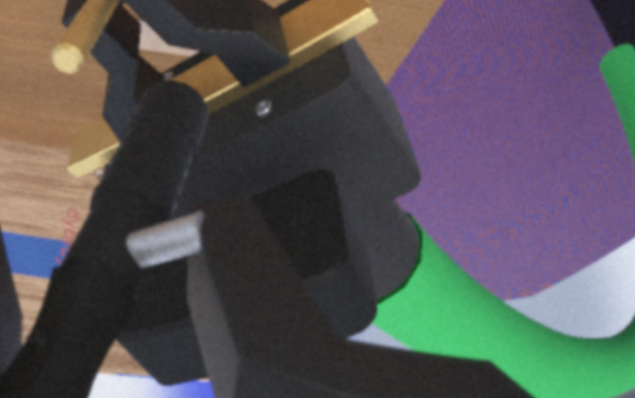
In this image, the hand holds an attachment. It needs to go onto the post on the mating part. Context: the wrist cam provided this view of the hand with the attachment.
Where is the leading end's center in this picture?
(174, 110)

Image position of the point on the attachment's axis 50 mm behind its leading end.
(77, 323)

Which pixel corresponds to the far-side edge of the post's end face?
(62, 70)

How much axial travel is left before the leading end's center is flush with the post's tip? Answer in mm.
12.0 mm

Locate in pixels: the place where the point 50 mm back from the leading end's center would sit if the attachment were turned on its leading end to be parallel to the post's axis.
(111, 344)

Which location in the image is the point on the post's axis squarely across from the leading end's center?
(47, 90)

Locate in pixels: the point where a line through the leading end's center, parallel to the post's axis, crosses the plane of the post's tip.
(182, 77)

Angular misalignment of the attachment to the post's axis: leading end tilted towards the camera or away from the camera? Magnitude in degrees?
away, 1°

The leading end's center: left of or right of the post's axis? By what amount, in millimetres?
right, 23.0 mm

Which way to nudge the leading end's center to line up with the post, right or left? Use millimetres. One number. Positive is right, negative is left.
-23.0

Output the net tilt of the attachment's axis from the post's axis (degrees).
5°
